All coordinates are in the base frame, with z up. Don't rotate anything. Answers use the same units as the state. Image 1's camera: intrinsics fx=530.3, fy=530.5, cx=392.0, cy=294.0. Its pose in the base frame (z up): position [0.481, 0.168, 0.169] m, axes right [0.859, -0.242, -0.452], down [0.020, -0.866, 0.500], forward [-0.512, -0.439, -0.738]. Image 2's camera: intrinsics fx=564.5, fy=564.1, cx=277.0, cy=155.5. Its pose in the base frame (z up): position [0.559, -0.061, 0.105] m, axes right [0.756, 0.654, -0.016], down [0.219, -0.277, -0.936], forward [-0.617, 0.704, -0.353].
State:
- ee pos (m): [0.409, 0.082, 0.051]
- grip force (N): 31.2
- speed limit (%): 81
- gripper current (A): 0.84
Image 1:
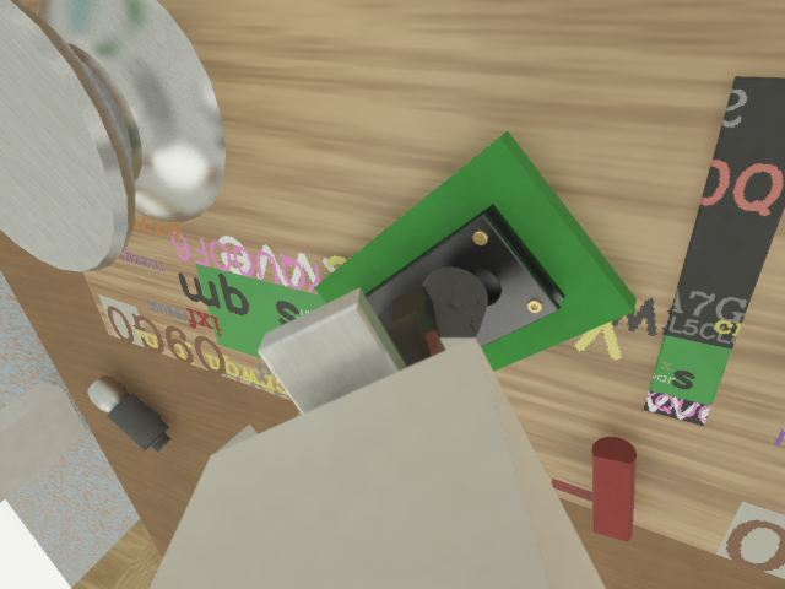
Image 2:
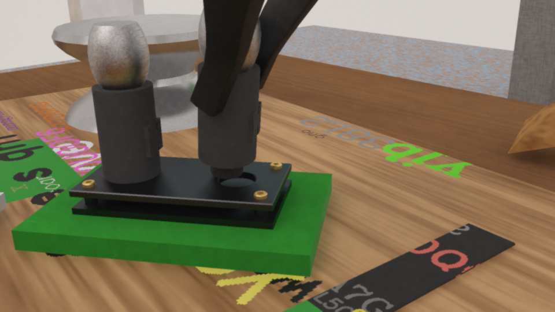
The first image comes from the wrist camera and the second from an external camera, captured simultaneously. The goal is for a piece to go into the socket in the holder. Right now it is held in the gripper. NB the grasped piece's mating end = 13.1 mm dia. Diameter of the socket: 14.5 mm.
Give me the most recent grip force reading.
31.2 N
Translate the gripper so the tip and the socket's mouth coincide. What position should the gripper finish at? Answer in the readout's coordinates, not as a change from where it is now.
[0.416, 0.081, 0.050]
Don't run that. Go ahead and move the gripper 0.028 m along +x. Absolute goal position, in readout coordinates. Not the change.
[0.437, 0.082, 0.051]
